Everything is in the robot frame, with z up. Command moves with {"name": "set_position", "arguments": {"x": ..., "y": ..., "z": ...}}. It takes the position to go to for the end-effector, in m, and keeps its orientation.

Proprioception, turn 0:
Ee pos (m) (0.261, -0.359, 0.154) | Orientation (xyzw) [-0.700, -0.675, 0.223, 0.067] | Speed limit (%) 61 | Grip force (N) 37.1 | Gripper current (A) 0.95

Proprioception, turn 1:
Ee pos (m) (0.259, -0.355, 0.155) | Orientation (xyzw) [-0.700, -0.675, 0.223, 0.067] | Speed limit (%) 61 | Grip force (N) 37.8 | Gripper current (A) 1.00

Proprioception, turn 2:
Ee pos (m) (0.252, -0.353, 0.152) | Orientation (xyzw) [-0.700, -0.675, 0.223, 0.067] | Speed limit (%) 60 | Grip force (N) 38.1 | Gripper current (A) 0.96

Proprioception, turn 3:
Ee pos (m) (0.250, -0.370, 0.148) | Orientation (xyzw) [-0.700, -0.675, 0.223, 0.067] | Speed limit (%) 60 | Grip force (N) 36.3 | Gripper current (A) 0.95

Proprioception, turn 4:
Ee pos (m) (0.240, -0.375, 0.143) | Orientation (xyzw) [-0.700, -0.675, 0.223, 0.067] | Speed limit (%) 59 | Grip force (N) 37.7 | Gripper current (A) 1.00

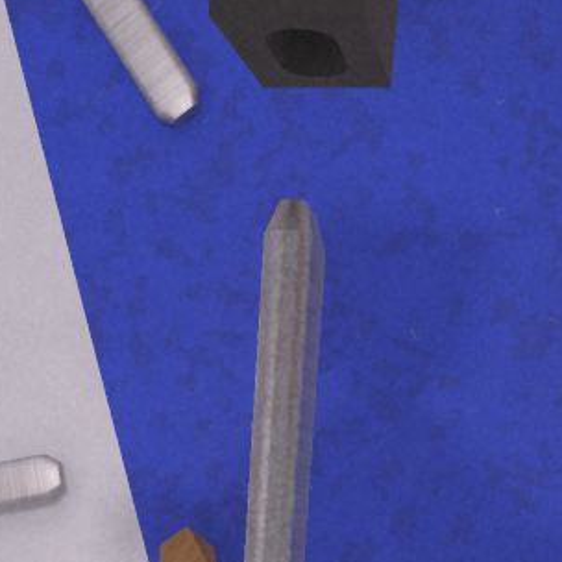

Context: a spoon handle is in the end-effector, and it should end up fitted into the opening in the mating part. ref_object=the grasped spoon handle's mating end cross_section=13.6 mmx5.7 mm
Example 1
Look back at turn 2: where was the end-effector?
(0.252, -0.353, 0.152)

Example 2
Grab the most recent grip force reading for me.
37.7 N

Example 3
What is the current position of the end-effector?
(0.240, -0.375, 0.143)
